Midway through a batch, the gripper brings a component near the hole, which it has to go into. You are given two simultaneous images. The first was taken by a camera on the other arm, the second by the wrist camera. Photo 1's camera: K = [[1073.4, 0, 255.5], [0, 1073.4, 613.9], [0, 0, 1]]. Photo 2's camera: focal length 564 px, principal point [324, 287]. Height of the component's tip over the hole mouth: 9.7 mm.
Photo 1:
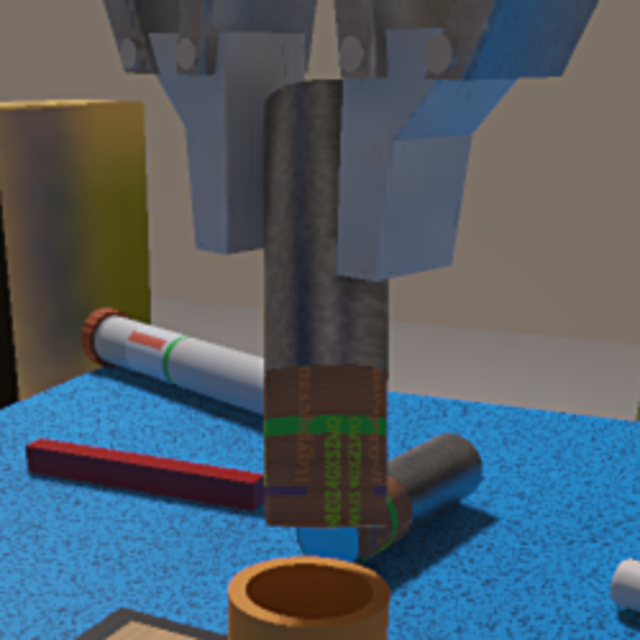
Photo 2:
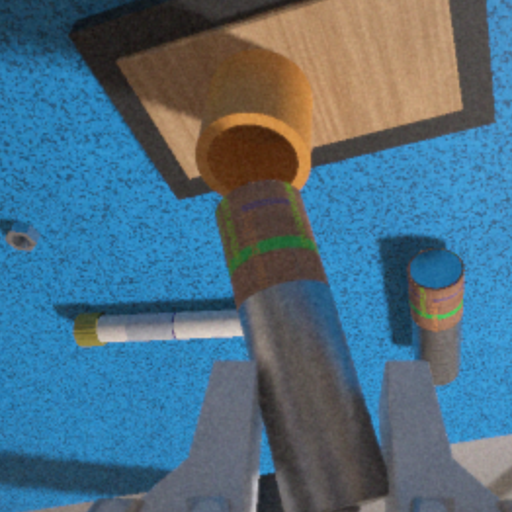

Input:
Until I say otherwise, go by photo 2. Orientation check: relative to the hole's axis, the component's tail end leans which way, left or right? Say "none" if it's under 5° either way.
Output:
right

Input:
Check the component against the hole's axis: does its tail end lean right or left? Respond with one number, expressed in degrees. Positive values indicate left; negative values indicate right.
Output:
-18.1

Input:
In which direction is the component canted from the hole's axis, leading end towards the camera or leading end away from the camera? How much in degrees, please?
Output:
11.9° towards

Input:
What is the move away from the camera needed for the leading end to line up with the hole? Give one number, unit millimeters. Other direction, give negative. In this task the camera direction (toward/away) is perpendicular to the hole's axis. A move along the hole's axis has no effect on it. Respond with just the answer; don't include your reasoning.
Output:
-5

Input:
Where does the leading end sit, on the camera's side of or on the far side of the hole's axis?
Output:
far side

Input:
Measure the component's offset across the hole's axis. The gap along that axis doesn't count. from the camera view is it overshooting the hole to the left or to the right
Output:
to the right

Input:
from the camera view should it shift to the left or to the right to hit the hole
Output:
to the left
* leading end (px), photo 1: [325, 527]
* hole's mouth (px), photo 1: [309, 589]
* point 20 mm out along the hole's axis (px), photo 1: [313, 479]
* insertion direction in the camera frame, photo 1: [-0.01, 0.89, 0.45]
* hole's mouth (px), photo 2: [253, 163]
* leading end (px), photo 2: [258, 206]
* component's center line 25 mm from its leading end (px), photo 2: [284, 299]
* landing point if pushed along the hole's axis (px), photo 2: [261, 180]
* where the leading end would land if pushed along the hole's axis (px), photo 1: [323, 578]

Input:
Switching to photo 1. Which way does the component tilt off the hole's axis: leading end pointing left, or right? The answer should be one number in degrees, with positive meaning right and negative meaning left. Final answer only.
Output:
2.0
